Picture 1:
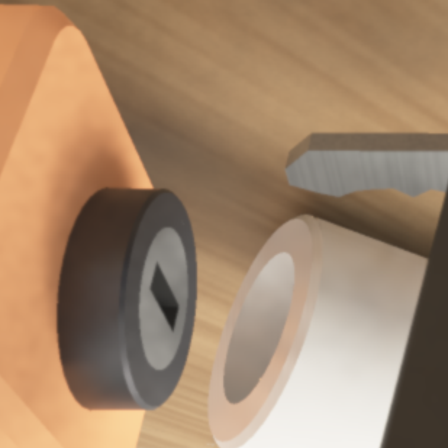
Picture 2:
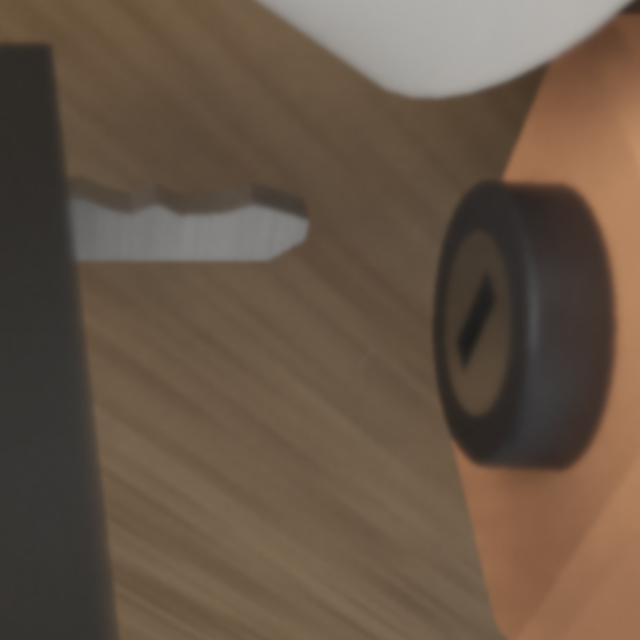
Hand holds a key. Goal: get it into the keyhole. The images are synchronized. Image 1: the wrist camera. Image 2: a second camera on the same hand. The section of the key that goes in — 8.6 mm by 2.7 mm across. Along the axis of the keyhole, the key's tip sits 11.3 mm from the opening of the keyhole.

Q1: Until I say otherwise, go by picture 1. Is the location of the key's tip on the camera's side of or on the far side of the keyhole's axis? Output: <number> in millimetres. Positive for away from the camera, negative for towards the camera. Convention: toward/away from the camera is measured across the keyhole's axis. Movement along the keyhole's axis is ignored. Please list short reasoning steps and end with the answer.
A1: Picture 1: tip at (289, 167), keyhole at (164, 297)
Picture 2: tip at (304, 219), keyhole at (475, 322)
Let g be the gap along the axis, d the offset away from picture 1's camera, and s the offset downward in picture 1
s ≈ -14.0 mm
In picture 1 it looks 12.0 mm out along the axis: 0.95 g + 0.31 d + 0.02 s = 12.0
In picture 2 it looks -8.6 mm across the axis (down is positive): -0.96 d + 0.28 s = -8.6
Solving: g = 11.3 mm, d = 4.9 mm
Final answer: 4.9
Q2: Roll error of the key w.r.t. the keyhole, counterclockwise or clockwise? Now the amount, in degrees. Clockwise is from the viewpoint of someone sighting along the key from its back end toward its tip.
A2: 3° clockwise
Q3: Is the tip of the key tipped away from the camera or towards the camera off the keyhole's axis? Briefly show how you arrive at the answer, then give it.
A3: If it were straight, the key would be seen about 78° from end-on
It's seen about 76° from end-on
Its back end leans 78 - 76 = 2° towards the camera, so its tip points away from the camera
Final answer: Away
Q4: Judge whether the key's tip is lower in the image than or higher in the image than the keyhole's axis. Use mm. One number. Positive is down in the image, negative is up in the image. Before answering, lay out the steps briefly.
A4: Tip at (289, 167), keyhole at (164, 297)
Gap along the axis ≈ 11.3 mm
Pushed straight in, it lands at (184, 166)
Its miss has a component of 131.8 px up in the image
Scale that way ≈ 9.42 px/mm
Offset = 131.8 / 9.42 = 14.0 mm
Final answer: -14.0
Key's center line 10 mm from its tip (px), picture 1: (380, 168)
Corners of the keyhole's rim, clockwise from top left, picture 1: (156, 260), (179, 306), (172, 333), (149, 288)
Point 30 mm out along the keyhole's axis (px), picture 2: (97, 306)
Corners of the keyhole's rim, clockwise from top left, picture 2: (487, 268), (497, 300), (464, 373), (456, 342)
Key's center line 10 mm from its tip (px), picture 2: (192, 218)
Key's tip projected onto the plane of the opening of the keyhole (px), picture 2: (430, 224)
